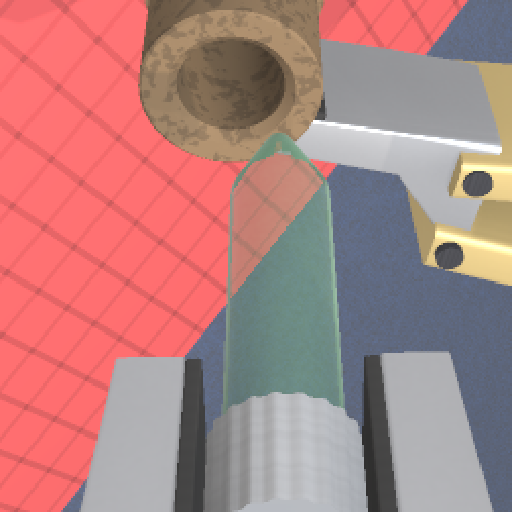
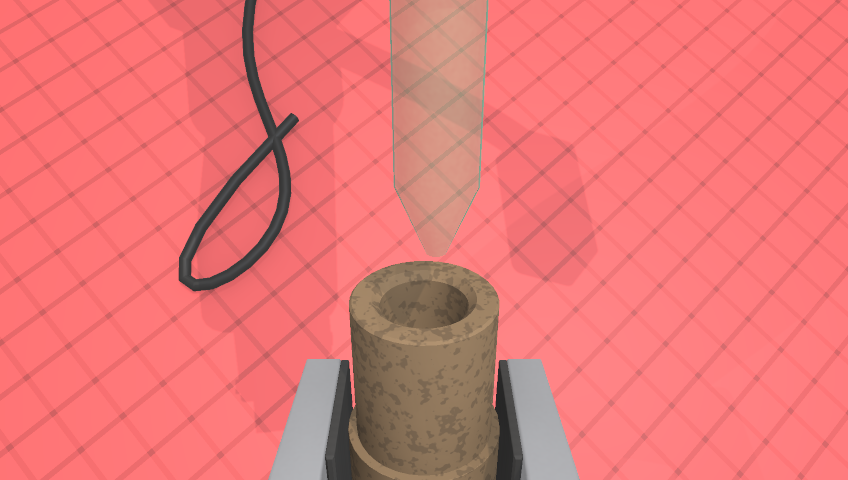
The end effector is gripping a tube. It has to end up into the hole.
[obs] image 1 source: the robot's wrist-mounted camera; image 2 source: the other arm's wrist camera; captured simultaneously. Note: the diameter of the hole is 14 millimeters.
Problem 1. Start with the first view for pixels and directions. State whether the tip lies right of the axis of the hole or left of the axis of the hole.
Right

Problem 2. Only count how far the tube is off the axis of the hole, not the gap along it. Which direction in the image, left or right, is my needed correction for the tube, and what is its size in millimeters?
Left, 6.0 mm

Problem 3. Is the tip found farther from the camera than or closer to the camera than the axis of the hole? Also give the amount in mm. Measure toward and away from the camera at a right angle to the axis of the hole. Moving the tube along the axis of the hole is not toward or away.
0.5 mm closer

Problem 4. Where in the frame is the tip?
[279, 141]

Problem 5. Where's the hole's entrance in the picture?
[230, 90]

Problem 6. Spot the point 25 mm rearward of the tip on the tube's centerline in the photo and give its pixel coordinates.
[281, 287]

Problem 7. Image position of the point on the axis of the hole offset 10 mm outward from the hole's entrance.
[229, 138]

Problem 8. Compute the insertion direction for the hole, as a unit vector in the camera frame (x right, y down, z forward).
[-0.01, -0.58, 0.81]

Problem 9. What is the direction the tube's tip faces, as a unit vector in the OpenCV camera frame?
[-0.01, -0.58, 0.81]

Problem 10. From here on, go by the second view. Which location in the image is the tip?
[435, 252]

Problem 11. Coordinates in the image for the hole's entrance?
[424, 297]

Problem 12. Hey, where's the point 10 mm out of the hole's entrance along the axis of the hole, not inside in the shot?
[424, 240]

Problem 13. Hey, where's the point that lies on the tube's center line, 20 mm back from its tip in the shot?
[437, 112]

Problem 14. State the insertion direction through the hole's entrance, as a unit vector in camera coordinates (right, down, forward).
[0.00, 0.88, 0.47]

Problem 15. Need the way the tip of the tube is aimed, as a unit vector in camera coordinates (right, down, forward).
[0.00, 0.88, 0.47]

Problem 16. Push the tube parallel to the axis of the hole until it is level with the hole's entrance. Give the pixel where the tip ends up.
[435, 318]

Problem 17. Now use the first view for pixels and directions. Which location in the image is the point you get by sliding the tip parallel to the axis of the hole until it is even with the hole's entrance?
[278, 88]
